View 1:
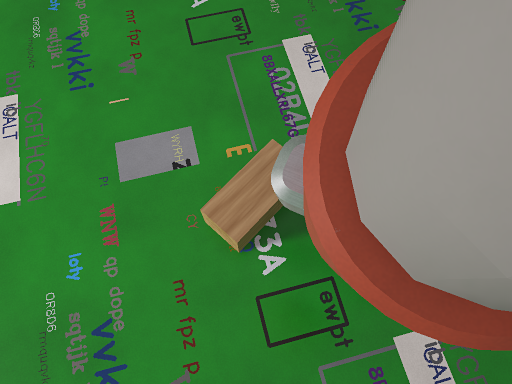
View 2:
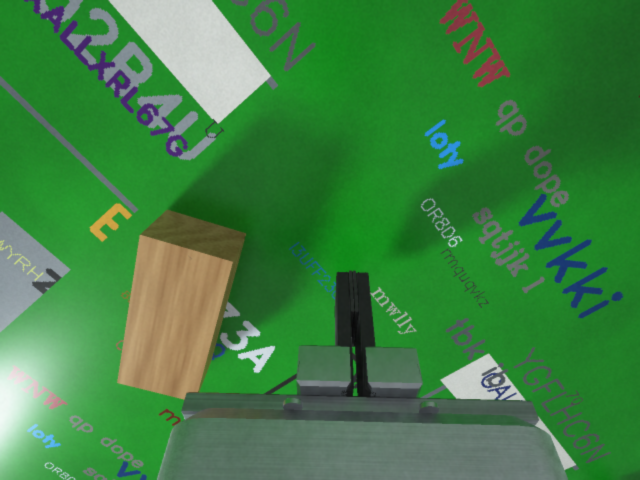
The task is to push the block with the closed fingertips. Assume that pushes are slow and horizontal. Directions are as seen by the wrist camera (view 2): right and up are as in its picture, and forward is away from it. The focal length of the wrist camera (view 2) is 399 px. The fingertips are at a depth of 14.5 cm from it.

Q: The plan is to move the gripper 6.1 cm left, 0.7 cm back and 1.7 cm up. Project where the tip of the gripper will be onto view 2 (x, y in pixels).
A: [175, 241]

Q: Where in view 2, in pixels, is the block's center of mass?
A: [181, 308]

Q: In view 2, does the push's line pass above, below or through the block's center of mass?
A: Above it

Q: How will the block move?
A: It slides, and turns counterclockwise by about 35° (seen from above).

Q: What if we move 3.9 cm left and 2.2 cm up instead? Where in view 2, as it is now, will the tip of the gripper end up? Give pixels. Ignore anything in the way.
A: [244, 229]

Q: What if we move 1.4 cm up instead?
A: [350, 250]

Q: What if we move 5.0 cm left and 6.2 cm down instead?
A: [213, 461]
